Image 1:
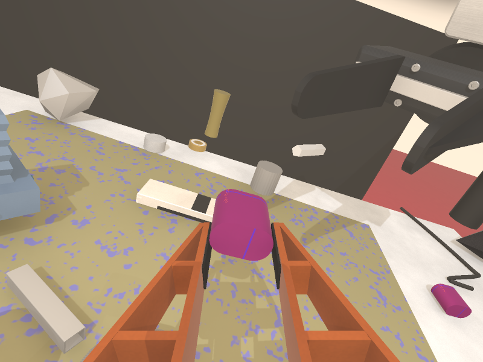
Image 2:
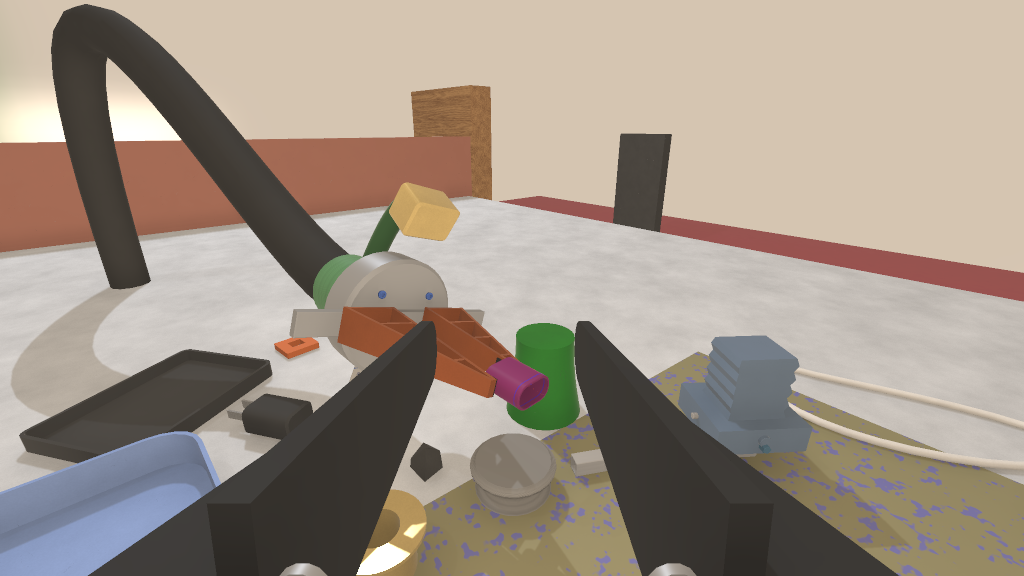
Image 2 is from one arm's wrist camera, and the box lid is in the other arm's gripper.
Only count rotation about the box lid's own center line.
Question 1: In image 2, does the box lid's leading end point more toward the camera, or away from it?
toward
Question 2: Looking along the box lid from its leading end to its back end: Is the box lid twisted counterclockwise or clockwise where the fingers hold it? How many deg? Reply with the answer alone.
counterclockwise, 17.3 degrees
